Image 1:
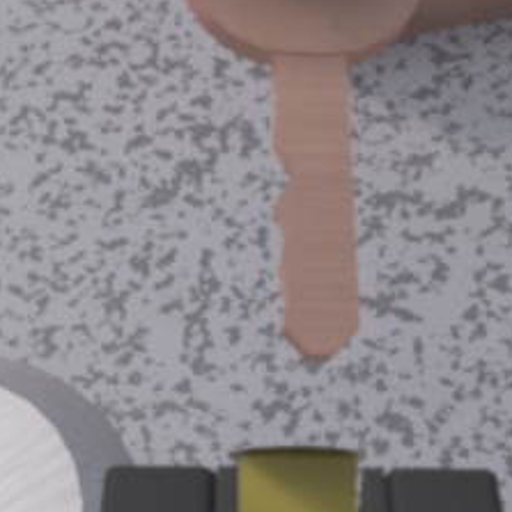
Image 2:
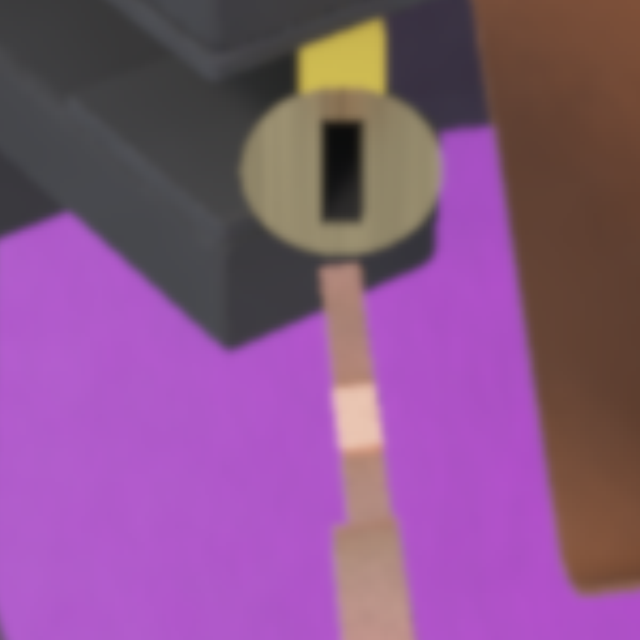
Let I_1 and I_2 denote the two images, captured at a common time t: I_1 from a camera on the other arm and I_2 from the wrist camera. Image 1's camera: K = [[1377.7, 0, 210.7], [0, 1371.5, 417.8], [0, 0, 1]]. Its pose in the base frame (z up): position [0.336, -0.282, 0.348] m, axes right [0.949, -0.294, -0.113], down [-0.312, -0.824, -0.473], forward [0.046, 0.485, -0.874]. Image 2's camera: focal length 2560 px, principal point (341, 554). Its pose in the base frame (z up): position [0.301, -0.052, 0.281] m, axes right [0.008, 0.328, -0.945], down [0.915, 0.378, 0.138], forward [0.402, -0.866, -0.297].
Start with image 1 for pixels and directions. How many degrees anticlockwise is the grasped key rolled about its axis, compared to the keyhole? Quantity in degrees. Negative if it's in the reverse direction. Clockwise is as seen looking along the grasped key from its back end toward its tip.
8

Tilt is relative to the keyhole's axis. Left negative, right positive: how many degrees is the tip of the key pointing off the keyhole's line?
2°

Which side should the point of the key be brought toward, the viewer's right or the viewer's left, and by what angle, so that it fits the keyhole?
The viewer's left, 2°

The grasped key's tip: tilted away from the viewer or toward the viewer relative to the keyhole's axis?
toward

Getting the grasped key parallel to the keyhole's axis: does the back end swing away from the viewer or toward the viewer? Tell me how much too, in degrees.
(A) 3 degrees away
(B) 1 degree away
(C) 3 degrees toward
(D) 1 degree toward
C
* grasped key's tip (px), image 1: (319, 357)
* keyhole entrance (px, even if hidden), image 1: (297, 457)
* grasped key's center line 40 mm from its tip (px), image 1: (304, 10)
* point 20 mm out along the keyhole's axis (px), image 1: (297, 268)
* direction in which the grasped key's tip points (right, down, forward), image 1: [0.02, 0.97, -0.24]
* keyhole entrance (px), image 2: (342, 172)
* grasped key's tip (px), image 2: (343, 286)
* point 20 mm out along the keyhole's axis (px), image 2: (343, 346)
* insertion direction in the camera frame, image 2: [0.00, -0.68, 0.73]
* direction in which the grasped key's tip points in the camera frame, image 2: [-0.07, -0.65, 0.76]
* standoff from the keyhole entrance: 10 mm
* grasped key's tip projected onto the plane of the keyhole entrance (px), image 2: (342, 198)
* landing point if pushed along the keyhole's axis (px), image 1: (319, 457)

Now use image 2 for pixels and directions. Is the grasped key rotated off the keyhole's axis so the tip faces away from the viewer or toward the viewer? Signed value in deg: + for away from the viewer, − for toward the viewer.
2
